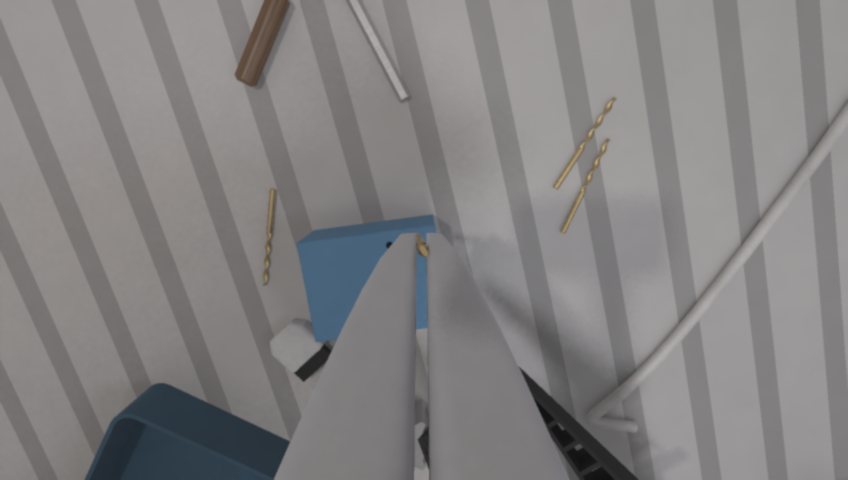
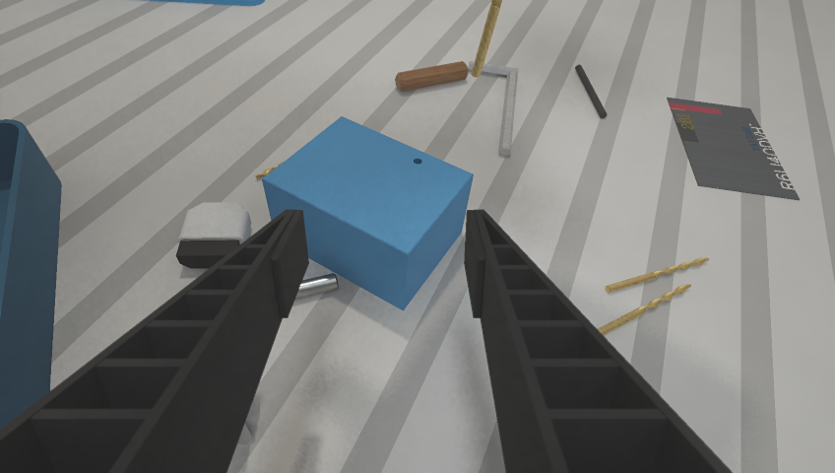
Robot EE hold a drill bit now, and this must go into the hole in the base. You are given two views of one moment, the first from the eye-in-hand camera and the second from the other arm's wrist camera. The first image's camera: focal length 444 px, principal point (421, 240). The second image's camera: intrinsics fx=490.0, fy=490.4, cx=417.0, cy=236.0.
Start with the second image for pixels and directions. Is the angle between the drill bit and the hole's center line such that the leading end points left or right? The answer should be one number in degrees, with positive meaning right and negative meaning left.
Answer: -6.2

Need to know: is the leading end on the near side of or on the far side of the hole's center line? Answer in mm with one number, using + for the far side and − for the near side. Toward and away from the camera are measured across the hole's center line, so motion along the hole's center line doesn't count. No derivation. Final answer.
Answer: 3

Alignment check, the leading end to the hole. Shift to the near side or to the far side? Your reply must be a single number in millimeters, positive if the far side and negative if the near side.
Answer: -3

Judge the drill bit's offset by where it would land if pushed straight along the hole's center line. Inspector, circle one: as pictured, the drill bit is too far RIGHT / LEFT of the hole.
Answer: Right

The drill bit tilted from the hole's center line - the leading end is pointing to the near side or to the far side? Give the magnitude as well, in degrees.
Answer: near side, 4.3 degrees

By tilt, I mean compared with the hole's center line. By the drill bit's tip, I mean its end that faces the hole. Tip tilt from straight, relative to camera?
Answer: 4.3° toward the camera.
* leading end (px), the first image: (415, 236)
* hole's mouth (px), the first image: (389, 245)
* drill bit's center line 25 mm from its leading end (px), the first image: (418, 241)
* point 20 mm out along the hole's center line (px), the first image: (386, 254)
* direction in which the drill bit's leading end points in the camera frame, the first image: [-0.05, -0.08, 1.00]
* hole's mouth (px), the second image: (417, 161)
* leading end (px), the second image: (475, 75)
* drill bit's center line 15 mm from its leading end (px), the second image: (487, 35)
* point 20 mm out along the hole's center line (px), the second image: (421, 121)
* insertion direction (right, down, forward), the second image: [-0.07, 0.65, 0.75]
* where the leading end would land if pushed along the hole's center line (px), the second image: (460, 161)
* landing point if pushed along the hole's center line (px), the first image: (416, 220)

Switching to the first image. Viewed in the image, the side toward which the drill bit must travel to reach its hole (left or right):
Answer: Left

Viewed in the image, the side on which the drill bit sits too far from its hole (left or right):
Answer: Right

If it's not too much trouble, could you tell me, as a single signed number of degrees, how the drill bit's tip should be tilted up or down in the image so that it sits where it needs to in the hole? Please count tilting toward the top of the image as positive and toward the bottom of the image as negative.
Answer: +6.9°

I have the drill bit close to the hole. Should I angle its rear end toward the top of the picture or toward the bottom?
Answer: Bottom

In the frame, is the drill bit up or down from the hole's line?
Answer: It's up from the line in the frame.
